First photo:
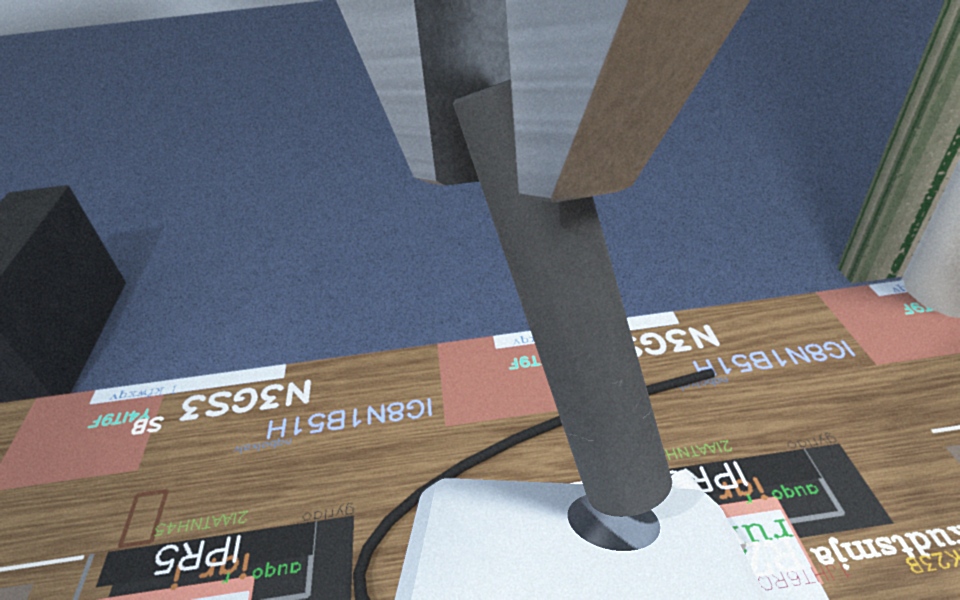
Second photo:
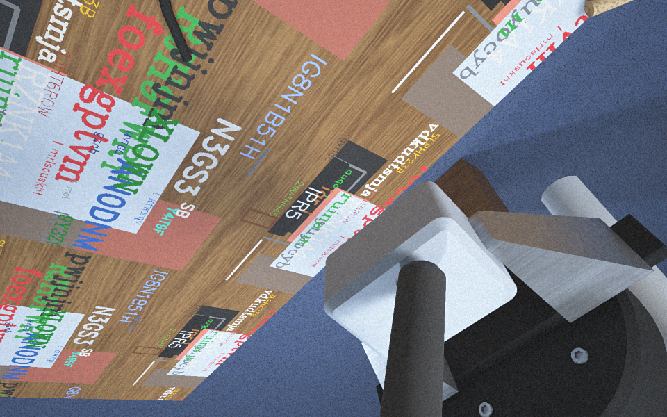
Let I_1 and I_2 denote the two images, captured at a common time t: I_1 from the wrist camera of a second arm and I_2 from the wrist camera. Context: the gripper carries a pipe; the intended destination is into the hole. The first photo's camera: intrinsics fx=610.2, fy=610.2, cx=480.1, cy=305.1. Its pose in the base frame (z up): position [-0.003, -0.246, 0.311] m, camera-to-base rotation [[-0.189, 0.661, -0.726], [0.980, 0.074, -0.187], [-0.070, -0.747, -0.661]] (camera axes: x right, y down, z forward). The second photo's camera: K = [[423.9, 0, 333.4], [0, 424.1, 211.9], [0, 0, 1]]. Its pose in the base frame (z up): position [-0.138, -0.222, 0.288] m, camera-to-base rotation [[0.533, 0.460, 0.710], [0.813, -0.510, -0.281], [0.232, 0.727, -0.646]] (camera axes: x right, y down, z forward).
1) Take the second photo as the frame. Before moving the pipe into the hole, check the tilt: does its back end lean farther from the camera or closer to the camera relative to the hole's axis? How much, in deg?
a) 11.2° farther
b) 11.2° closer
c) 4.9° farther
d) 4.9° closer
a

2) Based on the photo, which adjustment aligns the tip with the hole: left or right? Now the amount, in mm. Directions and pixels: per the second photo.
left, 1 mm

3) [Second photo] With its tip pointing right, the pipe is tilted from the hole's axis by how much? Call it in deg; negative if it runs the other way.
16.3

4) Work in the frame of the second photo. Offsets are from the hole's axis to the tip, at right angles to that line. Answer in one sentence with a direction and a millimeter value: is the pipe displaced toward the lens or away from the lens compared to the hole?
It is displaced 3 mm toward the lens.

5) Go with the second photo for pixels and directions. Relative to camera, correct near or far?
Far

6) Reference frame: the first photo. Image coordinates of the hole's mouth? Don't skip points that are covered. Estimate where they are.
(613, 519)

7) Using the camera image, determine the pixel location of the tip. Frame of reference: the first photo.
(628, 486)

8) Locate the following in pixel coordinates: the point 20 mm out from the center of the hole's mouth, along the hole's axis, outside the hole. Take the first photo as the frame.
(627, 375)

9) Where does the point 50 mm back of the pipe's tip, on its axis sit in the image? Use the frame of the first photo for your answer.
(508, 98)

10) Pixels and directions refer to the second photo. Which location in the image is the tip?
(422, 277)

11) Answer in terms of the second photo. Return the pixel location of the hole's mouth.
(419, 279)

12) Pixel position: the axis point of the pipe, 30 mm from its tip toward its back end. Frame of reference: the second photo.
(411, 405)

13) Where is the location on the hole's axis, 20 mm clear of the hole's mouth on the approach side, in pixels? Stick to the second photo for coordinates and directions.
(436, 340)

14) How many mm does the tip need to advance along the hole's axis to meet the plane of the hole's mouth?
3 mm

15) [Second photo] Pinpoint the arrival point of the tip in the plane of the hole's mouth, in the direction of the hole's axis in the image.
(419, 269)

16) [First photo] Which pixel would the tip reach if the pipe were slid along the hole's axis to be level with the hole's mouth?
(626, 508)
